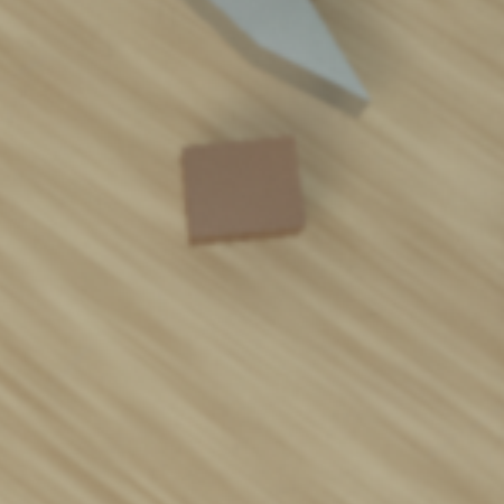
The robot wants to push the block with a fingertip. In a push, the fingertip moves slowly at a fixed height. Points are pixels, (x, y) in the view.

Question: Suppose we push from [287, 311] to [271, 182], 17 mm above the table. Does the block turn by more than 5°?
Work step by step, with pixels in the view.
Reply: In the view, it goes mostly up.
The center of mass is at [240, 192]. Projected to the push's height, it's at [242, 188].
The push's line passes right of the center of mass.
Pushing up, right of the center of mass, turns it counterclockwise.
Answer: Yes
